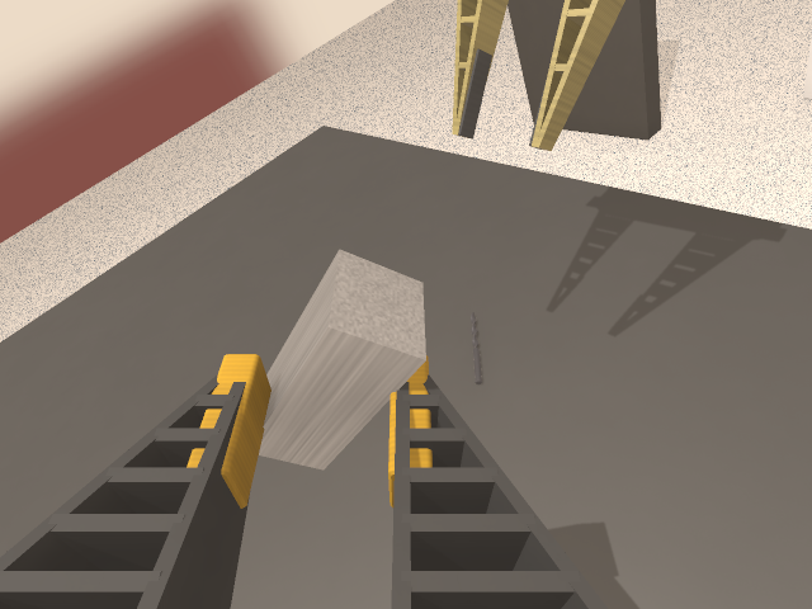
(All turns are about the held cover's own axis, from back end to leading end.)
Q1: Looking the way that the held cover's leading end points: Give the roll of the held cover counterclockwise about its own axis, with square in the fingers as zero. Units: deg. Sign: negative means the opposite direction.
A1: -28.8
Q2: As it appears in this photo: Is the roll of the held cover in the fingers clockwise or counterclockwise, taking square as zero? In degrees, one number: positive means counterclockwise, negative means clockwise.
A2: -28.8
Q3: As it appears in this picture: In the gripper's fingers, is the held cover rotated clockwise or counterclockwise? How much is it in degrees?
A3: Clockwise, 28.8 degrees
